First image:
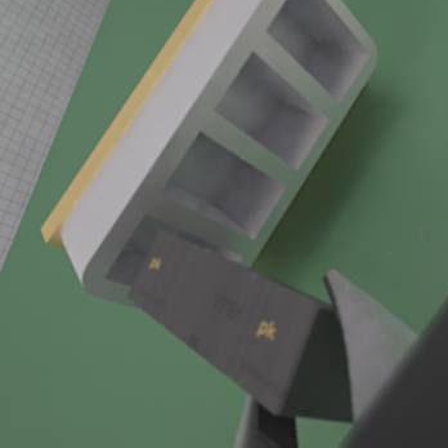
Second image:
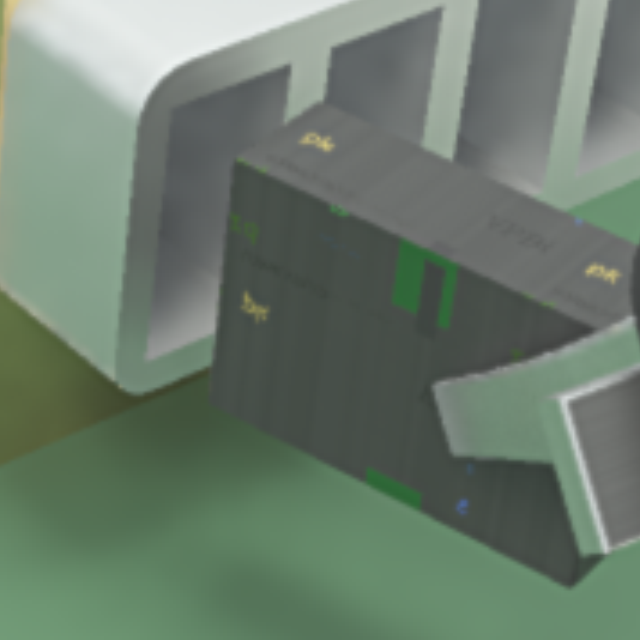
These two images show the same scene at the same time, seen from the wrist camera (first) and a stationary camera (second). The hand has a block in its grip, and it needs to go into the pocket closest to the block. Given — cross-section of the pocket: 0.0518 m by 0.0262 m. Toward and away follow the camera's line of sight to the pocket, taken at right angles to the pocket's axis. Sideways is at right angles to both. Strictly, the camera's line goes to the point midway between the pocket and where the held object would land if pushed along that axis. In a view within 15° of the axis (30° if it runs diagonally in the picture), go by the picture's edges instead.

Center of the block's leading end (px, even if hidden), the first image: (196, 281)
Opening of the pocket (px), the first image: (180, 266)
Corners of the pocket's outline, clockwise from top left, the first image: (145, 213), (242, 256), (209, 310), (103, 278)
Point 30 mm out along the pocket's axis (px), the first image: (217, 312)
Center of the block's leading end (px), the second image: (260, 251)
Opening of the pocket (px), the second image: (217, 214)
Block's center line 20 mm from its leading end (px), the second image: (359, 299)
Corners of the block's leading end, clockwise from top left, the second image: (233, 158), (313, 103), (284, 338), (207, 396)
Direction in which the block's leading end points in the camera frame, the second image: [-0.79, -0.40, 0.47]
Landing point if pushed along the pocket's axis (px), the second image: (219, 221)
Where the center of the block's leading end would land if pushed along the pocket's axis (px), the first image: (184, 266)

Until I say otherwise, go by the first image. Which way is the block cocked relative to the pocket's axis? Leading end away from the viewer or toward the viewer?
Away

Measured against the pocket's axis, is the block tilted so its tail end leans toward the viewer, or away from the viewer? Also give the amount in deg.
6° toward

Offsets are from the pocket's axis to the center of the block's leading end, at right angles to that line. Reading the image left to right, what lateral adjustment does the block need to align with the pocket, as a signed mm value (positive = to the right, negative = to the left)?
-1 mm

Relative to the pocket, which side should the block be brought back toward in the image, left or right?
Left

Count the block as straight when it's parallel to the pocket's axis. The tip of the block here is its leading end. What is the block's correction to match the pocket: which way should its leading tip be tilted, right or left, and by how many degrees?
Right, 12 degrees

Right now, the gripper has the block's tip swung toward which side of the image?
Left
